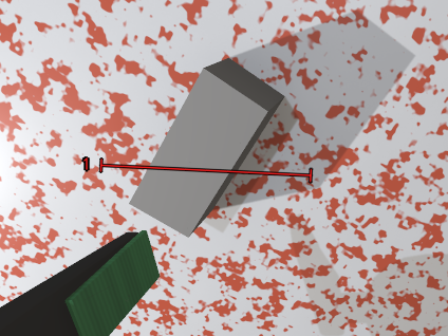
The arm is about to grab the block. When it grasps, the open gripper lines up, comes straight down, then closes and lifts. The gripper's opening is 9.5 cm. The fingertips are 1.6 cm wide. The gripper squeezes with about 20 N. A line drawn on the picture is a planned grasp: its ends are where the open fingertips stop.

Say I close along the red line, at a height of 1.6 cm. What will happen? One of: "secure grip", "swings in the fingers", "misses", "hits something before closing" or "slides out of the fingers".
secure grip
